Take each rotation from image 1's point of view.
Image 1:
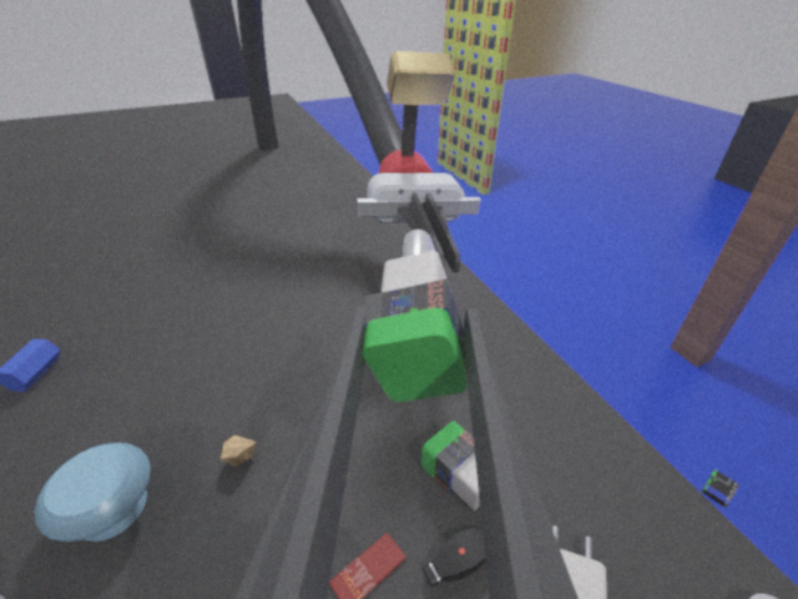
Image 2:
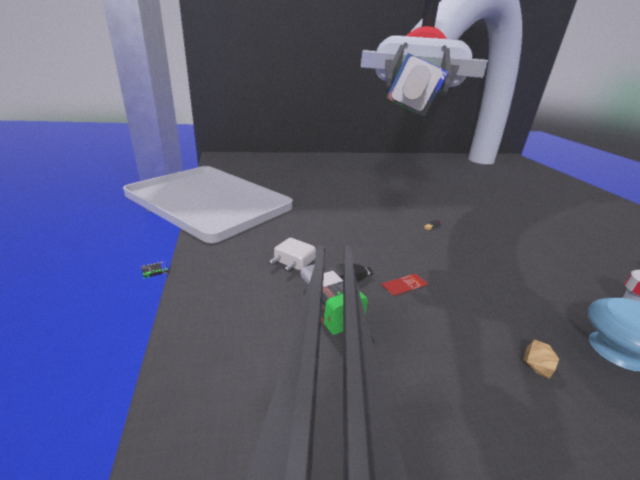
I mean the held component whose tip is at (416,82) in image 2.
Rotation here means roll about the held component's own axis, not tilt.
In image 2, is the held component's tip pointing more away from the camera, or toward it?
Toward
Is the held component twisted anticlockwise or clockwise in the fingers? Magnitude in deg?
Anticlockwise, 18 degrees
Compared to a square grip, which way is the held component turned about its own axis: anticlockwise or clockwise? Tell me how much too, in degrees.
Anticlockwise, 18 degrees
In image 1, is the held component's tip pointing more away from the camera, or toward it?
Away
